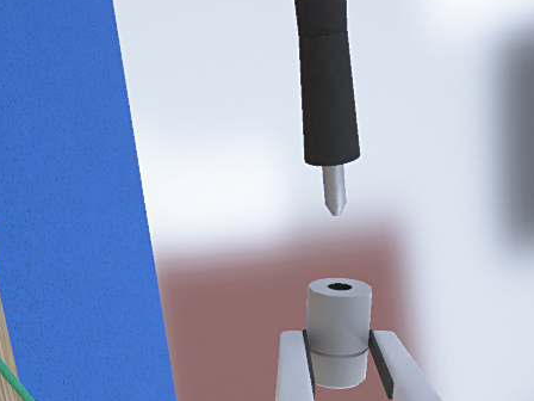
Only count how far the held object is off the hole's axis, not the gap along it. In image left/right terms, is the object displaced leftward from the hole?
Yes

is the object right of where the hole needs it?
no

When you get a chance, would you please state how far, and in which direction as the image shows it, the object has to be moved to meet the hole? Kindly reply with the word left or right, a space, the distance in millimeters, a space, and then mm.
right 2 mm

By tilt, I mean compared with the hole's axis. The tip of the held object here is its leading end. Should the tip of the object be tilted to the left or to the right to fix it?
The tip should be tilted to the left.

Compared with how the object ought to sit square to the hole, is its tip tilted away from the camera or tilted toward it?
Away from the camera

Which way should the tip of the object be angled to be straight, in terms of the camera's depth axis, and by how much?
Toward the camera, 12.0°

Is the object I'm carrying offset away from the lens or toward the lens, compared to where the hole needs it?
It's offset away from the lens.

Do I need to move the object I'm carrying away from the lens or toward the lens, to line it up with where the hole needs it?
I need to move it toward the lens.
